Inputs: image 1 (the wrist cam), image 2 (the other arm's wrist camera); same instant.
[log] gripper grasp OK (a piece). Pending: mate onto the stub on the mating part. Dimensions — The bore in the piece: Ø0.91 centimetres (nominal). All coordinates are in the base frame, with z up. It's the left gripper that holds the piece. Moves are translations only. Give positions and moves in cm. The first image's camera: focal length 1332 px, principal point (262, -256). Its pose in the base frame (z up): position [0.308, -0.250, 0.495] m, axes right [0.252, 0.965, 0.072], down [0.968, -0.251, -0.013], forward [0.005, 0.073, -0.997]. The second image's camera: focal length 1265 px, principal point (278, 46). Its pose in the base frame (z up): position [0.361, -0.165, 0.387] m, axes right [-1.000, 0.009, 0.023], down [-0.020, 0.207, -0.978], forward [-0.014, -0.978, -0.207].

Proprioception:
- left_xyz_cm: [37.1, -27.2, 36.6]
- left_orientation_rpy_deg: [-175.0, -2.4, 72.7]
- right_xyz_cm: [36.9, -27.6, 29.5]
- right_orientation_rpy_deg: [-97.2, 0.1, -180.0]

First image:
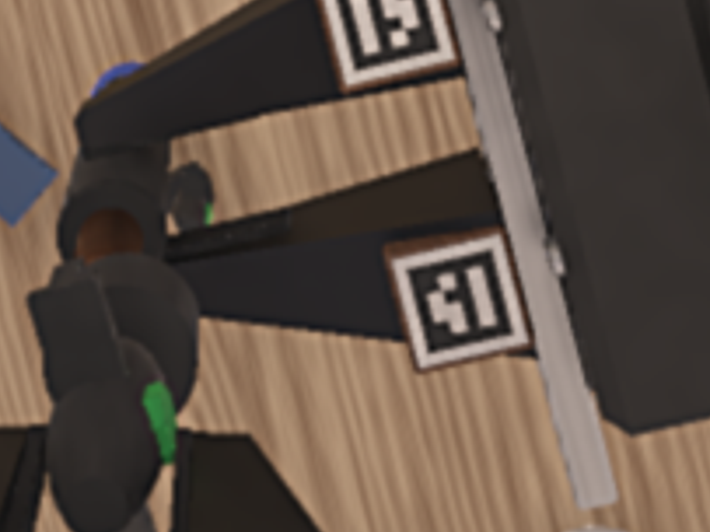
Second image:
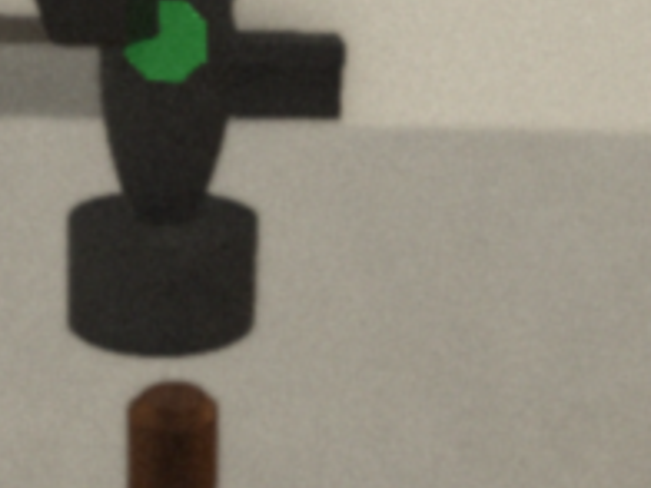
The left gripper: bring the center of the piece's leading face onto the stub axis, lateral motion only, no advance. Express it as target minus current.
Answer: [-0.1, -0.3, 0.0]
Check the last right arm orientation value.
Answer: [-97.2, 0.1, -180.0]
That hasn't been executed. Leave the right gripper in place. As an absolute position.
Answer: [36.9, -27.6, 29.5]
